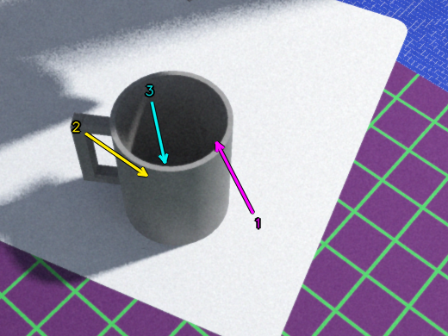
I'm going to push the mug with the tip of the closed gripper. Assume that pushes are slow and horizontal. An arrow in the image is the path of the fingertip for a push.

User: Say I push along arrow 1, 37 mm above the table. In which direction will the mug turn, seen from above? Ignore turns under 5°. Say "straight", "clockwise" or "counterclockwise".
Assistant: counterclockwise
